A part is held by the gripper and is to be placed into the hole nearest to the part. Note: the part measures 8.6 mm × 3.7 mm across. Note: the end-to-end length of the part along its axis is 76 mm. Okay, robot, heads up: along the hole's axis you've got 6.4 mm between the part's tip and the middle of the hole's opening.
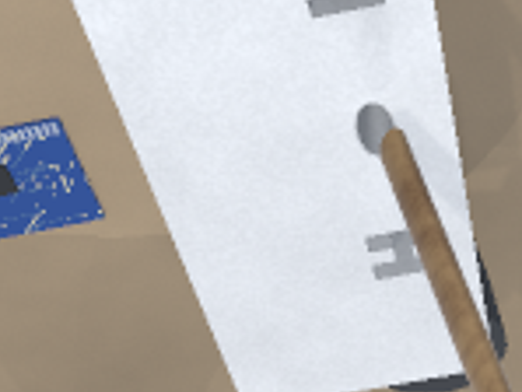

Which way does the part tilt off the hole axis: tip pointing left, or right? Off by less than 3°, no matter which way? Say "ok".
Left
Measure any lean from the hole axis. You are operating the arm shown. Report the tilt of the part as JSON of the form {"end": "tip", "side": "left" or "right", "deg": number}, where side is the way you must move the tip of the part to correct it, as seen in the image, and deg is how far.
{"end": "tip", "side": "right", "deg": 10}
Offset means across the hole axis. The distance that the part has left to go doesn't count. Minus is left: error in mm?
2 mm
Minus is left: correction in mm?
-2 mm
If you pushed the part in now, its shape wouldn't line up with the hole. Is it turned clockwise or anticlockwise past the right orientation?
It's turned clockwise past it.
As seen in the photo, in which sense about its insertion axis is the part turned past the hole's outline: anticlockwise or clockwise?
clockwise
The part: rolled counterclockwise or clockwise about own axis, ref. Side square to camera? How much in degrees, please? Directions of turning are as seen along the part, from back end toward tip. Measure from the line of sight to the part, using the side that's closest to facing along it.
Clockwise, 14°
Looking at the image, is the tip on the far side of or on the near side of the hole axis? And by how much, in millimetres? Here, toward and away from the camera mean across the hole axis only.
Near side, 3 mm
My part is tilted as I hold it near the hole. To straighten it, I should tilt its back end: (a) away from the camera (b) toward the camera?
b
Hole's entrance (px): [376, 131]
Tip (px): [393, 148]
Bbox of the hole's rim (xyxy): [357, 104, 395, 157]
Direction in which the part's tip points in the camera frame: [-0.28, -0.77, 0.57]
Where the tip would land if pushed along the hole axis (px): [387, 114]
